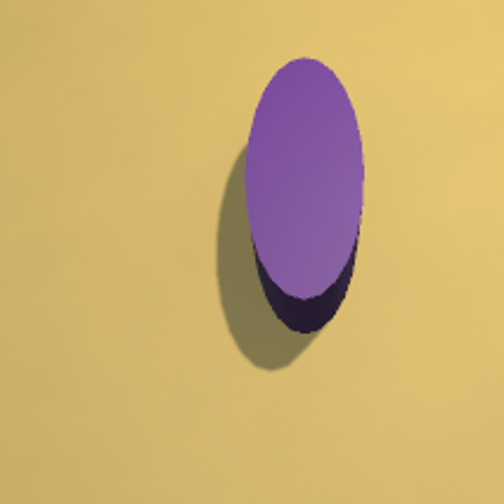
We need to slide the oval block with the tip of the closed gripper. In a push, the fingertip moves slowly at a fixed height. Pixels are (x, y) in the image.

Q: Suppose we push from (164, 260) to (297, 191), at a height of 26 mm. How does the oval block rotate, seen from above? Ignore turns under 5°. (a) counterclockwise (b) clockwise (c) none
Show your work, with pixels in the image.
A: In the image, it goes mostly right.
The center of mass is at (305, 193). Projected to the push's height, it's at (305, 188).
The push's line passes through the center of mass.
Pushing right, through the center of mass, slides it with almost no turn.
Answer: c
